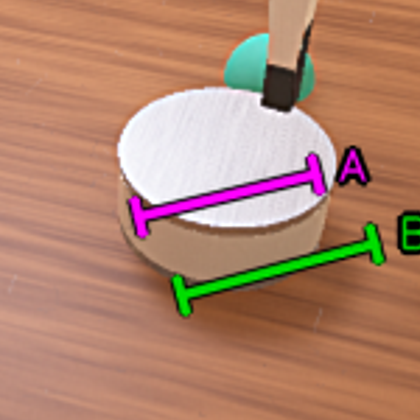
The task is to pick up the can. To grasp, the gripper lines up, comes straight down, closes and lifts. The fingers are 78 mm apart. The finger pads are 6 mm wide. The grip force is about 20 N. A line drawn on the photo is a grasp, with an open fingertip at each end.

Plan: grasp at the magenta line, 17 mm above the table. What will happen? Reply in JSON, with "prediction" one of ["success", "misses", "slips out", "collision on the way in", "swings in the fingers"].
{"prediction": "collision on the way in"}
